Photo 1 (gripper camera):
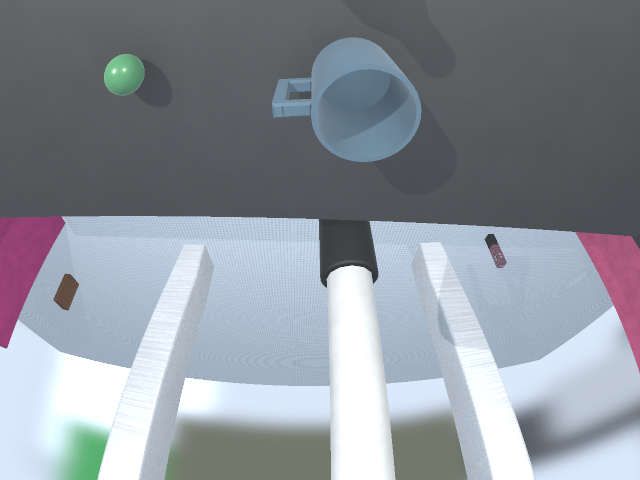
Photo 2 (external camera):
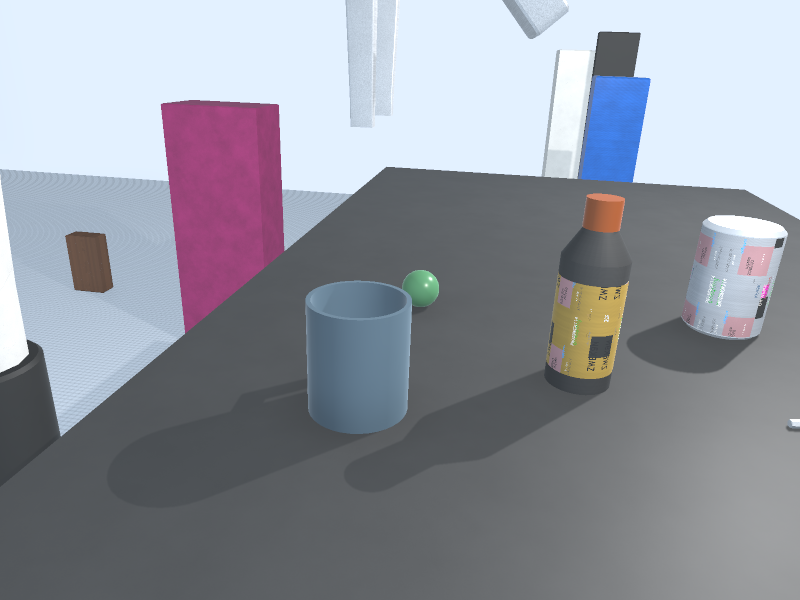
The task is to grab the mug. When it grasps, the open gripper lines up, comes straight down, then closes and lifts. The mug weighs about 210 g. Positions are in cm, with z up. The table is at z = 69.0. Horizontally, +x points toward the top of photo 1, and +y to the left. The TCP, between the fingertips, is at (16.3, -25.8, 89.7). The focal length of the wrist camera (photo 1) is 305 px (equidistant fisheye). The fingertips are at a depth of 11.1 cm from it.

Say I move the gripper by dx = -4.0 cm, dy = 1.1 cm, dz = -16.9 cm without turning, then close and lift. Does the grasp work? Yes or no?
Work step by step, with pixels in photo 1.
Open fingertips: (255, 130) and (344, 129)
Their height above the table: 3.8 cm
Way in: a finger hits the mug at (350, 155).
Answer: No
